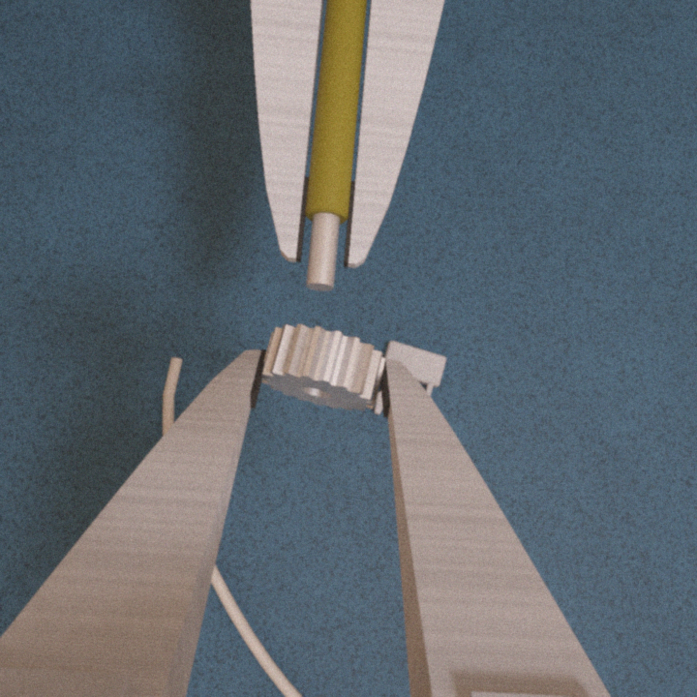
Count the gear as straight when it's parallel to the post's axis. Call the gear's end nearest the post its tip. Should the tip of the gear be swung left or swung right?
It should be swung left.

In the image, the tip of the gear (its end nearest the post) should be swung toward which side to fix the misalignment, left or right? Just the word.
left

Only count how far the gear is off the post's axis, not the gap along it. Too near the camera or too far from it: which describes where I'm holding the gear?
Too far from it.

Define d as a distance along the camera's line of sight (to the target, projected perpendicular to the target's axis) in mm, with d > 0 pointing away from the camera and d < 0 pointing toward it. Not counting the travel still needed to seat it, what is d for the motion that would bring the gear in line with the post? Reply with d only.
-5

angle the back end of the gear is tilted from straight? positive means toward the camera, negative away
+6°

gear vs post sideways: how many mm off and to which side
4 mm, right
